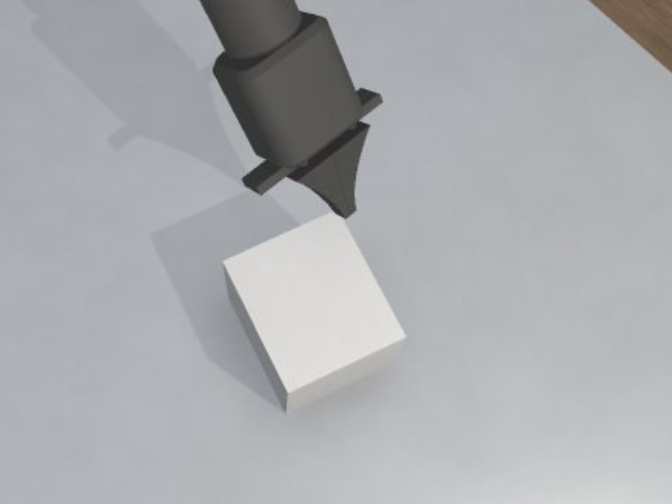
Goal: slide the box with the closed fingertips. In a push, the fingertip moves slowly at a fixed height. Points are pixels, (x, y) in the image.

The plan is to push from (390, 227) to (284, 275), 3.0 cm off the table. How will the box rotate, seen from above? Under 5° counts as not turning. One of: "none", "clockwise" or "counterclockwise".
counterclockwise

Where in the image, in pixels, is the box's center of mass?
(310, 316)

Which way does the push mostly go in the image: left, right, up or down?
left
